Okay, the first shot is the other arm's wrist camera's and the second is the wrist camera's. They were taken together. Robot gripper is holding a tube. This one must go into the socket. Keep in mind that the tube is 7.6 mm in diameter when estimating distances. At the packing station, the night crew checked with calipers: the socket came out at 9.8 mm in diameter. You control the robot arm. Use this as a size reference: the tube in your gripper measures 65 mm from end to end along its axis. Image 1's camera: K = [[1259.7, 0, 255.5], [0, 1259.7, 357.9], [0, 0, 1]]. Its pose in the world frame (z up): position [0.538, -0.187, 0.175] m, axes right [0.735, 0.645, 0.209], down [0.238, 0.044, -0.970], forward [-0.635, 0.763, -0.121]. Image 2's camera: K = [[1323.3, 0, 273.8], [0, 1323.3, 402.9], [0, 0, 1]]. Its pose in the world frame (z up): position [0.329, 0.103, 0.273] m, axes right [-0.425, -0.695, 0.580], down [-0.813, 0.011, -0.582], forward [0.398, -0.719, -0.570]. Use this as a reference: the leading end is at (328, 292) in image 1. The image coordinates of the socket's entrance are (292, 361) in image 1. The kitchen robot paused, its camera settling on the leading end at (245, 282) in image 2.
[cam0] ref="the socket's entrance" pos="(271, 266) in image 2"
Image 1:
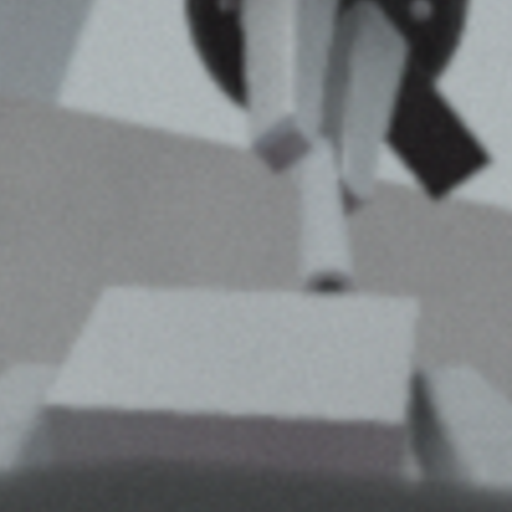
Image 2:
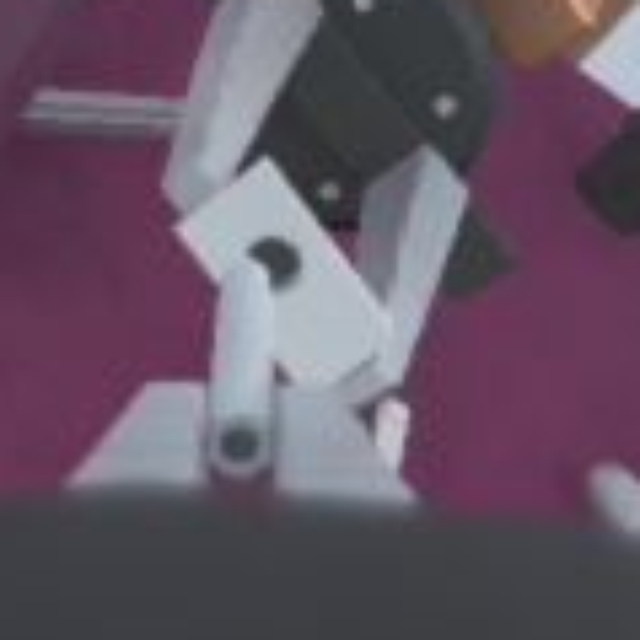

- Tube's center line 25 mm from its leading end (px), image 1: (322, 230)
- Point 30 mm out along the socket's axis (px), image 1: (318, 256)
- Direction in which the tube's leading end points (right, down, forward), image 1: [-0.01, 0.45, -0.89]
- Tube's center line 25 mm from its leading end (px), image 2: (243, 331)
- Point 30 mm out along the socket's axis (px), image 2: (266, 286)
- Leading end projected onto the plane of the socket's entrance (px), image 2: (251, 266)
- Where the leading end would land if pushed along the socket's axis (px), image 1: (308, 381)
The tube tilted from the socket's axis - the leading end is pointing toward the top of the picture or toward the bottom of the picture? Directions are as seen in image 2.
Up
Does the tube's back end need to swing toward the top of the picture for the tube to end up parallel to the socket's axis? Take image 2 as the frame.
Yes
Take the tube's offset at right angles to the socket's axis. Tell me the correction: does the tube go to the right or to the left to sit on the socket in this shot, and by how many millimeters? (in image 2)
To the right, 4 millimeters
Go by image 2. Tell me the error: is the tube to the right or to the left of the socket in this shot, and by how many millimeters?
To the left, 4 millimeters
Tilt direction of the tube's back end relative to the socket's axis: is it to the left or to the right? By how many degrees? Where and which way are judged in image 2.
2° right
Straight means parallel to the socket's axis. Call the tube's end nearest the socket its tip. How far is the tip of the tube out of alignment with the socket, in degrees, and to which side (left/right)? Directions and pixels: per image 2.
2 degrees, left
